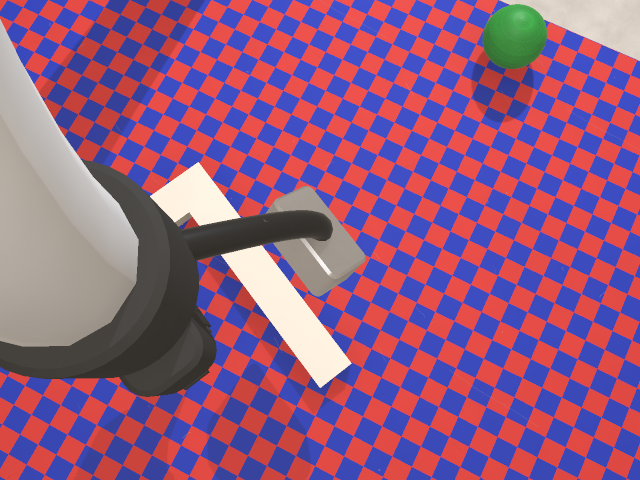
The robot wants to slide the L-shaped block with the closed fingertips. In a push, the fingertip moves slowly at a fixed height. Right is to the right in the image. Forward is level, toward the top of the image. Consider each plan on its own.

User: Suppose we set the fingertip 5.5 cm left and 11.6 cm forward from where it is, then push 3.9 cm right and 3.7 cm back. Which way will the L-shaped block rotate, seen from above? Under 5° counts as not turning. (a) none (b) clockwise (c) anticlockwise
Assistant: a

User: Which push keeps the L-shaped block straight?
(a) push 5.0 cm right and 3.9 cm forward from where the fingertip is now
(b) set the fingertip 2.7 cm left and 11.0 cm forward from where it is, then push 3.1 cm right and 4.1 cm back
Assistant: (b)

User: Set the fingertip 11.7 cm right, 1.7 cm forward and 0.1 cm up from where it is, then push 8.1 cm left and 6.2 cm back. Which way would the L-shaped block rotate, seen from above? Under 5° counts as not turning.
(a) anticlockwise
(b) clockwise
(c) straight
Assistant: b

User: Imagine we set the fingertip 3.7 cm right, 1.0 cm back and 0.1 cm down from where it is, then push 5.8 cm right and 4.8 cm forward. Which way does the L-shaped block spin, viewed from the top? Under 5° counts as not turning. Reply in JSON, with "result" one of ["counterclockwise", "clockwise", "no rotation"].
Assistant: {"result": "counterclockwise"}

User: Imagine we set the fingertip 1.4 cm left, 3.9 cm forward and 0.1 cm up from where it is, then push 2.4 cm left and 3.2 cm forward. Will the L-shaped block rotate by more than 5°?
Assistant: Yes.

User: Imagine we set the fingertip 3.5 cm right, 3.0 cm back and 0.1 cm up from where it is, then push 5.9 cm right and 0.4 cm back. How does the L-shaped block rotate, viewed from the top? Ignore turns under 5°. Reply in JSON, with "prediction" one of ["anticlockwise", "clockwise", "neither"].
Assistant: {"prediction": "anticlockwise"}

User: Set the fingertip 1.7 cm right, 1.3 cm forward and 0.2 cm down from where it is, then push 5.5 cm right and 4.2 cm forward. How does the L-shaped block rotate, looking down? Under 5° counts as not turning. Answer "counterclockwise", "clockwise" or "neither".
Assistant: counterclockwise
